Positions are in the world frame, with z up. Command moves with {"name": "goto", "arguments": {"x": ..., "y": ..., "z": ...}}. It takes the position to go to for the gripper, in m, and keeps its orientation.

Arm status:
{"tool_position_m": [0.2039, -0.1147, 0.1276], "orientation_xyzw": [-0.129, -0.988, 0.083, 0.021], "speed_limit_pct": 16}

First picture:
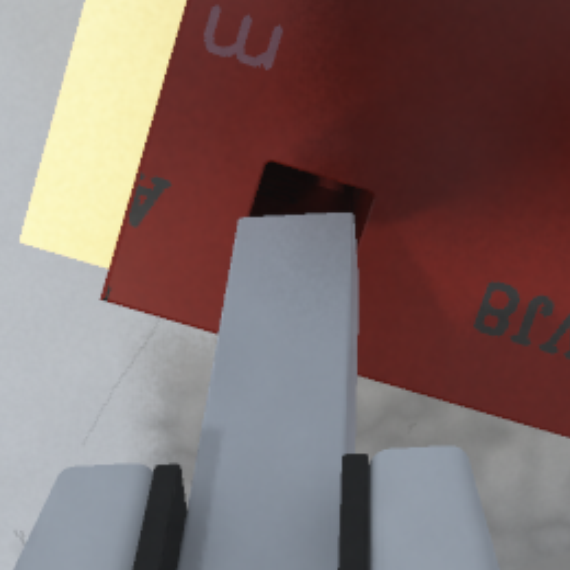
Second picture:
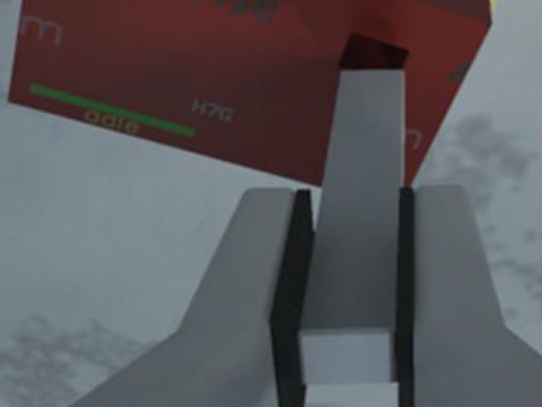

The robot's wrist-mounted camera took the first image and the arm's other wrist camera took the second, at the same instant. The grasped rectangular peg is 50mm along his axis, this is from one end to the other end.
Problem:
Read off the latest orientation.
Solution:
[-0.129, -0.988, 0.083, 0.021]
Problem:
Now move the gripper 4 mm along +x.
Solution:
{"name": "goto", "arguments": {"x": 0.2079, "y": -0.1147, "z": 0.1276}}
